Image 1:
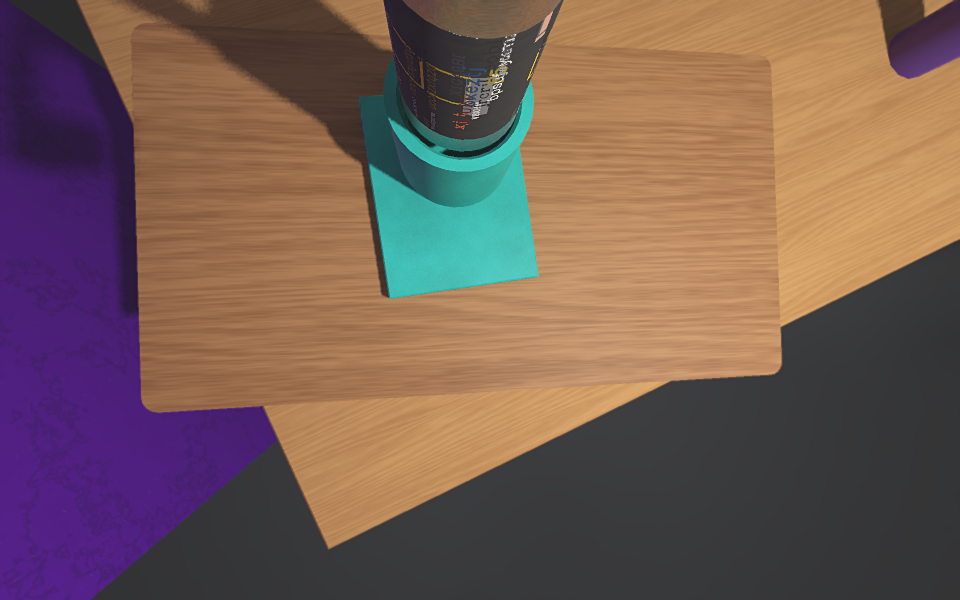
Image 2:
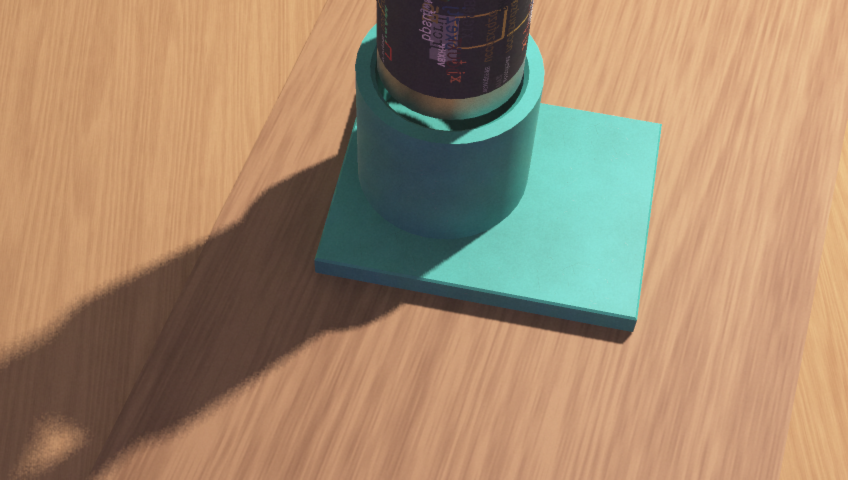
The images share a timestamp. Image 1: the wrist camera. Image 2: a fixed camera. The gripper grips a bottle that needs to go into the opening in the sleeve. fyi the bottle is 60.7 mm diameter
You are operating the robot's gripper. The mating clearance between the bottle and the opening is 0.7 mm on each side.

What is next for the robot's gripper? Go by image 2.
It's lined up and straight, so guide it straight in.
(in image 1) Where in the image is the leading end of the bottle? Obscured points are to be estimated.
[460, 94]
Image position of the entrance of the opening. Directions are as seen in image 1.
[460, 96]
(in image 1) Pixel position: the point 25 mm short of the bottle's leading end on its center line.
[464, 62]
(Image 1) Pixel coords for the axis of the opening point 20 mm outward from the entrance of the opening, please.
[463, 72]
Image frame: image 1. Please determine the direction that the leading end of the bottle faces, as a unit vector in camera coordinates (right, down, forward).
[-0.11, 0.01, 0.99]
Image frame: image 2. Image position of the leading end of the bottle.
[450, 64]
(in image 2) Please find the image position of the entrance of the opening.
[449, 68]
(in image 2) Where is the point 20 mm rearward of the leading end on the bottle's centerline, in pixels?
[452, 32]
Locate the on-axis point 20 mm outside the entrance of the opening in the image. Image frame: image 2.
[452, 35]
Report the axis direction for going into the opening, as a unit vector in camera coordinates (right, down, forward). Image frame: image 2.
[-0.02, 0.54, 0.84]
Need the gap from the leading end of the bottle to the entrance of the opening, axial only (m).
0.0022
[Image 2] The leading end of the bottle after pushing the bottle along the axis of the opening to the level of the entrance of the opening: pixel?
[449, 68]
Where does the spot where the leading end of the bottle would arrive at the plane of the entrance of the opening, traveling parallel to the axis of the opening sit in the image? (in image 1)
[460, 96]
